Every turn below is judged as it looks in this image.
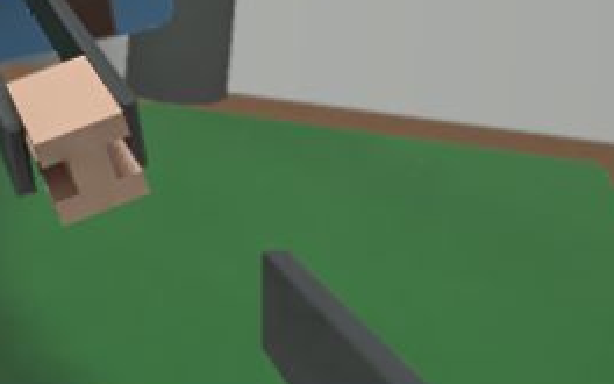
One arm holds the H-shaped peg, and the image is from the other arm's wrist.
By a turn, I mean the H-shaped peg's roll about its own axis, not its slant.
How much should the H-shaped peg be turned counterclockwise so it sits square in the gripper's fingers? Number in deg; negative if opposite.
-8
